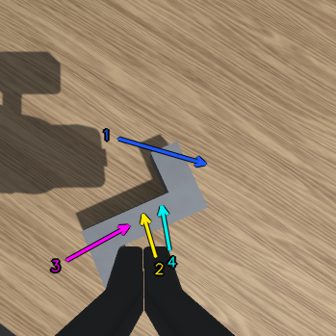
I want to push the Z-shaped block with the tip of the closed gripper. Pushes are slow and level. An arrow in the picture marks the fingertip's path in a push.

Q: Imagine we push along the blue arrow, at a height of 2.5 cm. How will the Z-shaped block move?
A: It slides, and turns clockwise by about 20° (seen from above).
